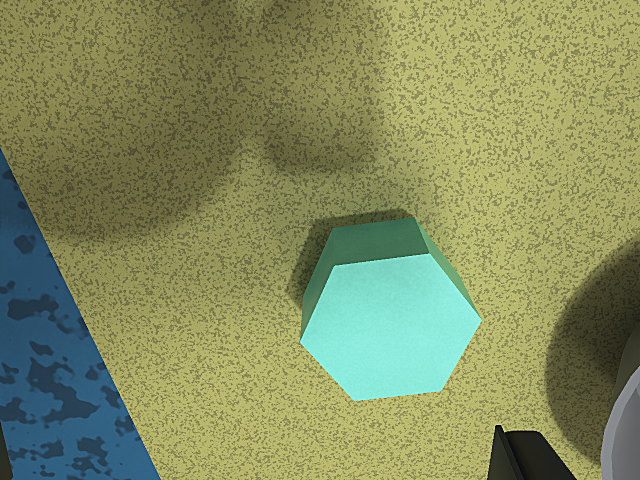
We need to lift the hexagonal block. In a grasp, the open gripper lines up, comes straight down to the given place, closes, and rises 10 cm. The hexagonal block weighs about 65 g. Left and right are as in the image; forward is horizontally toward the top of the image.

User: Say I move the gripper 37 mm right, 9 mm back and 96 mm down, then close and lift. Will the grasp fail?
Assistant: Yes

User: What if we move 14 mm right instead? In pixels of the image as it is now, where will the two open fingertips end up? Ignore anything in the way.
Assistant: [107, 447] and [590, 454]

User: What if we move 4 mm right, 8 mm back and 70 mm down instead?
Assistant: [162, 282] and [430, 286]

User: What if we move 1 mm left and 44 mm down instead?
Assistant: [103, 303] and [429, 308]

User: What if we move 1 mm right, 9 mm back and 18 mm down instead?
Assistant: [71, 417] and [462, 423]
